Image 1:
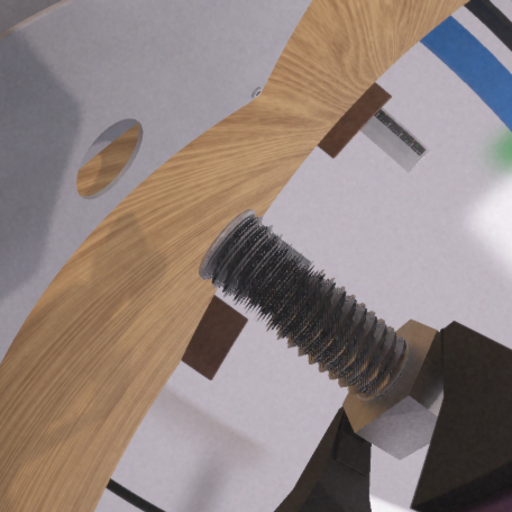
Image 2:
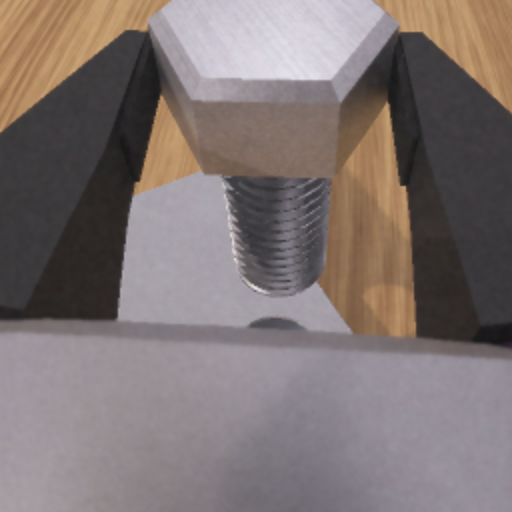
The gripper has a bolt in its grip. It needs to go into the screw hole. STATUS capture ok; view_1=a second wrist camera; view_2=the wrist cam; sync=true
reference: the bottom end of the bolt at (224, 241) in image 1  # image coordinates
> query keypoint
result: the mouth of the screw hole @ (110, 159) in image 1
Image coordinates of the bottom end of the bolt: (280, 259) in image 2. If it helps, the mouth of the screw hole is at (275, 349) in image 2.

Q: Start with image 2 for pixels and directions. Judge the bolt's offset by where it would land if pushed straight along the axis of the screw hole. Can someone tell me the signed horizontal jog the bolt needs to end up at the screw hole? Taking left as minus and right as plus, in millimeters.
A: -4 mm
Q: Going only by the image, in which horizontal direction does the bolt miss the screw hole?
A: Rightward
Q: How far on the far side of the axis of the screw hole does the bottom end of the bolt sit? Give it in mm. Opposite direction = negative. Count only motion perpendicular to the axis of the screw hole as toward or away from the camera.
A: 6
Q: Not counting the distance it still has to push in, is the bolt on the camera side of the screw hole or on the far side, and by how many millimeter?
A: On the far side, 6 mm.
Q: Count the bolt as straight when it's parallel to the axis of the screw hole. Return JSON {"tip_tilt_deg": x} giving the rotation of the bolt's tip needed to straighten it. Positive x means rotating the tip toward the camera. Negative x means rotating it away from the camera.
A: {"tip_tilt_deg": 2.7}
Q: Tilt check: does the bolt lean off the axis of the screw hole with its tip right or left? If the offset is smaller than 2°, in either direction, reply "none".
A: none
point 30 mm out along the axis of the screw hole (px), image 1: (199, 231)
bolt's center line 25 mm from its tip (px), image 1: (305, 308)
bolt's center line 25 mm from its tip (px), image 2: (277, 194)
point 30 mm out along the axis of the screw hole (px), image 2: (267, 296)
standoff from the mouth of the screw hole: 34 mm
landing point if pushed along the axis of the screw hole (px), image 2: (286, 326)
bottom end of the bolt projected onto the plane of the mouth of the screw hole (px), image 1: (126, 163)
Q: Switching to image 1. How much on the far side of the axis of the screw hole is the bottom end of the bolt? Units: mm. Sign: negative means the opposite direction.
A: 7
